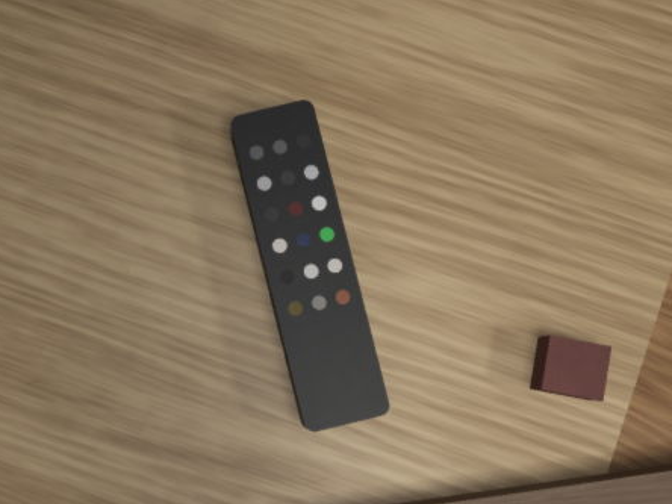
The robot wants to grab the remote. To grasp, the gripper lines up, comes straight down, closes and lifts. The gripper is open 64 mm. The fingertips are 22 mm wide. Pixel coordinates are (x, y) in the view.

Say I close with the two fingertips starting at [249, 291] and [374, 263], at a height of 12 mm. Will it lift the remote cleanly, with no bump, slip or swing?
Yes.
